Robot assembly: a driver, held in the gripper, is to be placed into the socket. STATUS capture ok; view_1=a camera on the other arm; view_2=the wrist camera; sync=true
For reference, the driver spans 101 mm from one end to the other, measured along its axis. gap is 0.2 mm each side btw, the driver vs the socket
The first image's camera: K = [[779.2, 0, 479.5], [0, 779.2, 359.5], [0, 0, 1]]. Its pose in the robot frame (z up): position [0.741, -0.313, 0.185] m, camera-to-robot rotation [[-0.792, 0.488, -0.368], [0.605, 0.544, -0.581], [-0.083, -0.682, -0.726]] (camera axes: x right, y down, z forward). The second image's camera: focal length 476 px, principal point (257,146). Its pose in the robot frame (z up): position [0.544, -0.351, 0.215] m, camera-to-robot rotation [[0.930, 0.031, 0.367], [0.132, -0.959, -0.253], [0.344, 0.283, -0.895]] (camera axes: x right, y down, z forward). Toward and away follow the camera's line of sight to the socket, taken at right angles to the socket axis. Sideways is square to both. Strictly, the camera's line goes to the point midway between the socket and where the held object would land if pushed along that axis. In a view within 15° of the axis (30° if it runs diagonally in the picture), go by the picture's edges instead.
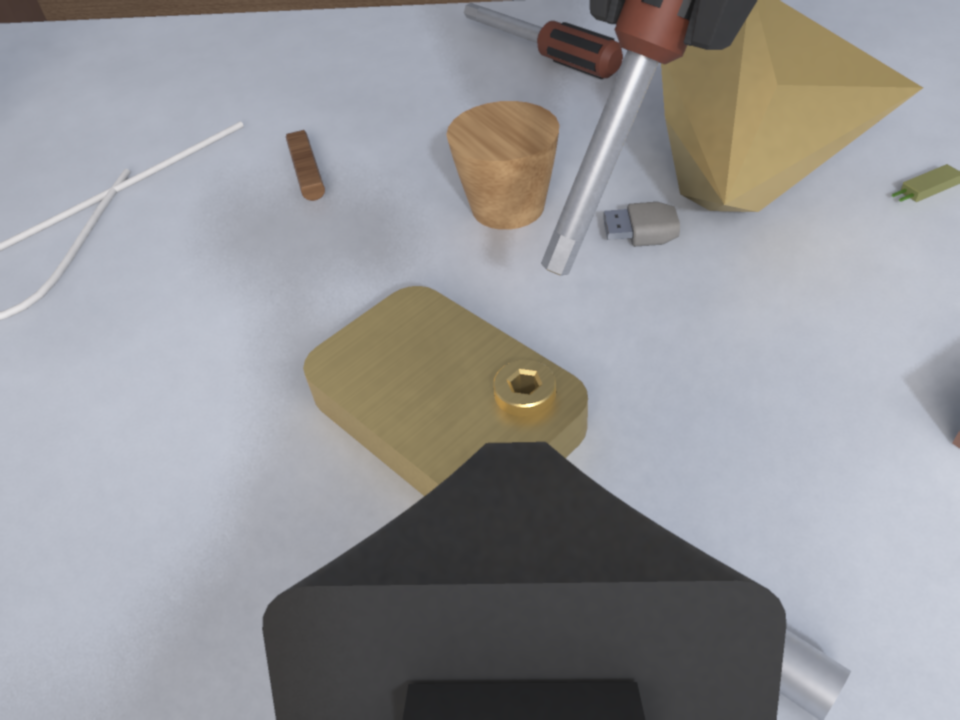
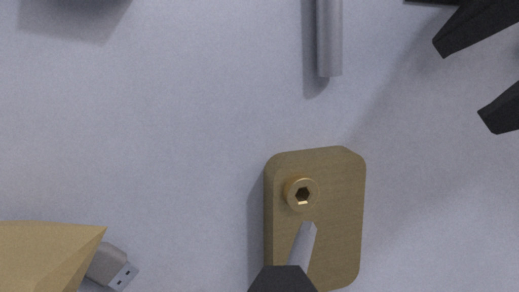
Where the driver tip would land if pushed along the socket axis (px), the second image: (278,198)
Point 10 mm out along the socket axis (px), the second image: (312,203)
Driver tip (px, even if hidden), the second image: (308,228)
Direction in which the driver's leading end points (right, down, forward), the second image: [0.22, -0.26, 0.94]

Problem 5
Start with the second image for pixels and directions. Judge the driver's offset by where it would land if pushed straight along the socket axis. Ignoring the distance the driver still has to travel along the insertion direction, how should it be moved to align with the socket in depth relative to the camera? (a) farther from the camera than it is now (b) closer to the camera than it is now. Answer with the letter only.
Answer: a

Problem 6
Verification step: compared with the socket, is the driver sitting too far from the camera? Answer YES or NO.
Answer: NO
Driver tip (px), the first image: (554,270)

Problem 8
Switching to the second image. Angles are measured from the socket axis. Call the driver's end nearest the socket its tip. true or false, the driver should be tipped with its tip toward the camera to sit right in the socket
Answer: true

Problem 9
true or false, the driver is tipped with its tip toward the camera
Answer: false
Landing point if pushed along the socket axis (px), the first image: (555,356)
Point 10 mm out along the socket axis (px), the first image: (522,357)
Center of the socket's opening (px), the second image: (303,195)
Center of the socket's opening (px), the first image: (524,381)
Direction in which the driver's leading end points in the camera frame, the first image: [-0.34, 0.86, 0.39]

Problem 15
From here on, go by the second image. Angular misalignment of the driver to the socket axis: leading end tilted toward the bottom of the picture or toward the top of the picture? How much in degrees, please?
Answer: Up, 22°

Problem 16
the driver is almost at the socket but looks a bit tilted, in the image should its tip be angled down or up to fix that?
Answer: its tip should be angled down.

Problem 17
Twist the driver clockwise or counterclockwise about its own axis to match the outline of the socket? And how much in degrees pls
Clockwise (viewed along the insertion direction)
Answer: Clockwise, 2°
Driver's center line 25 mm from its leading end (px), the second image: (299,256)
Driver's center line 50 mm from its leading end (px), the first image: (633,79)

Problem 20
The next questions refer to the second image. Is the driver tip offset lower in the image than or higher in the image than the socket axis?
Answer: Lower

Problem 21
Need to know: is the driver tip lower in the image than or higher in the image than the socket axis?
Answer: Lower
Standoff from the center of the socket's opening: 32.8 mm

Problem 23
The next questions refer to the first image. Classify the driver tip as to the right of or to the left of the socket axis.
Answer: Right

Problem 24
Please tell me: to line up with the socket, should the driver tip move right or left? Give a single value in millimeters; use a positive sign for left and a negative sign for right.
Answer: 9.3
